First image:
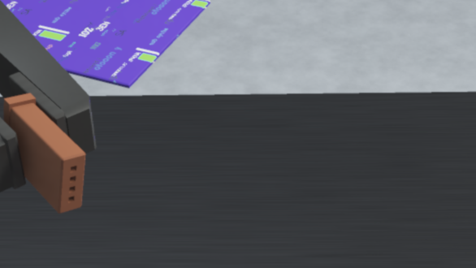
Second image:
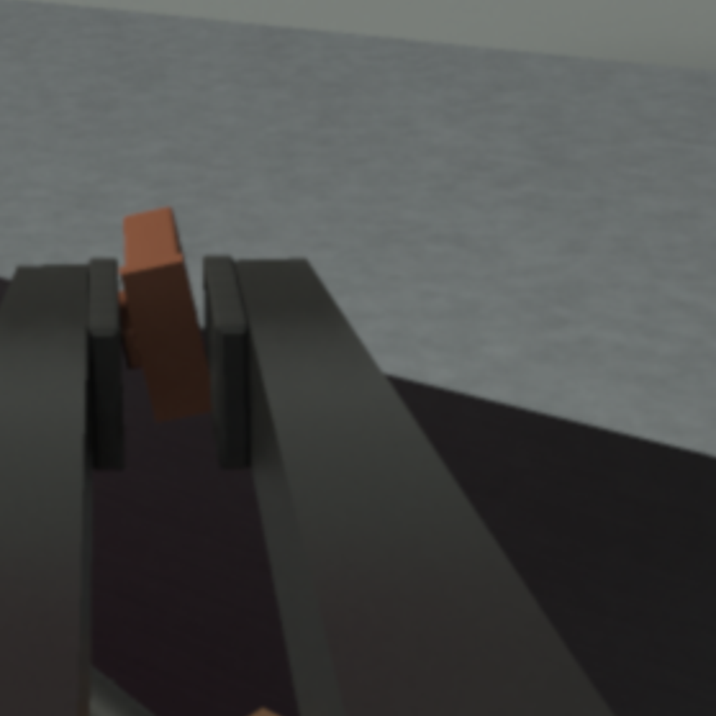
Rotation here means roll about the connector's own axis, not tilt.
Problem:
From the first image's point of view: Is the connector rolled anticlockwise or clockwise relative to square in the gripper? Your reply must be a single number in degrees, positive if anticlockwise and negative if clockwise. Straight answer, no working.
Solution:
-11.2

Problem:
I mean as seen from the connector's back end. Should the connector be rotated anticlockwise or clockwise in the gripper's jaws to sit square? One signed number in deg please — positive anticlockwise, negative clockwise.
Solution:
-11.2
